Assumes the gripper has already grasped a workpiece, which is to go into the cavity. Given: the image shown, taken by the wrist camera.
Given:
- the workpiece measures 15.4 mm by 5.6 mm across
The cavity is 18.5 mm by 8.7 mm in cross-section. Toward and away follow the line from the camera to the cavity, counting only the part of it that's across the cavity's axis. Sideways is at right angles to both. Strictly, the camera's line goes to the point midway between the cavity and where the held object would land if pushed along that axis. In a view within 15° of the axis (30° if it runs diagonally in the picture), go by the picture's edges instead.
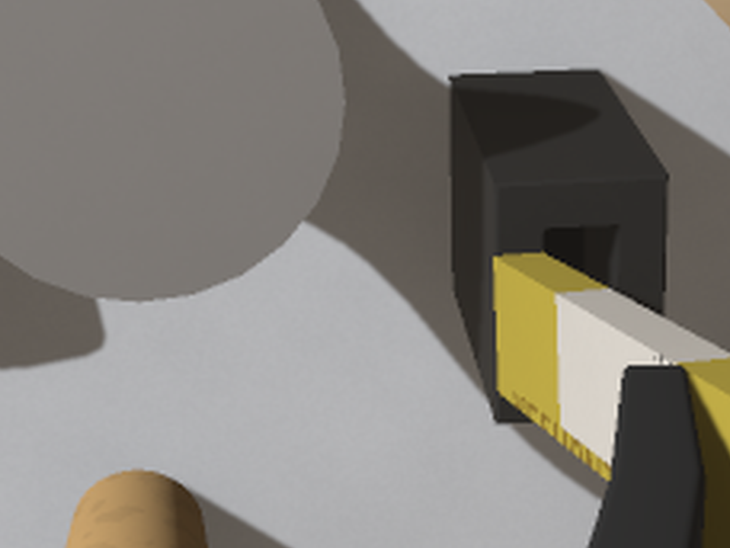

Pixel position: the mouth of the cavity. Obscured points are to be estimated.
(580, 303)

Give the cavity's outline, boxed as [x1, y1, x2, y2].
[543, 224, 619, 379]

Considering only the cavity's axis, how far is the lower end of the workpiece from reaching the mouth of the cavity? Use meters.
0.0044 m

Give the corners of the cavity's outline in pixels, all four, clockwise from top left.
(543, 228), (619, 224), (616, 375), (543, 379)

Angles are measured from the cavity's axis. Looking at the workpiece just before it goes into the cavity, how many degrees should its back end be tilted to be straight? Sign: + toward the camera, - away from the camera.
-7.2°

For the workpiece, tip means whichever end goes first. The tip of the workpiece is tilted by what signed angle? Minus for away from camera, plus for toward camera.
-7.2°

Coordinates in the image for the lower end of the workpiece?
(518, 321)

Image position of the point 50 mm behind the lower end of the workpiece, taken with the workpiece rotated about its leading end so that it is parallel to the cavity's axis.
(597, 528)

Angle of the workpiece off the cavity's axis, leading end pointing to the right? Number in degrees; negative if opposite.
-11.3

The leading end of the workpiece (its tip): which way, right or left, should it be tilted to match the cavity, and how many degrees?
Right, 11.3°

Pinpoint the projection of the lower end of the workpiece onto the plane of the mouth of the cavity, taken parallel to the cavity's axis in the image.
(513, 307)

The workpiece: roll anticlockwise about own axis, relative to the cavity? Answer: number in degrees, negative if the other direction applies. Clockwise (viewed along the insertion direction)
-0.3

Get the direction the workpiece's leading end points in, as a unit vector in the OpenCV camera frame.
[-0.26, -0.23, 0.94]

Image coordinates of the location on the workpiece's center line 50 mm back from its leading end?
(671, 424)
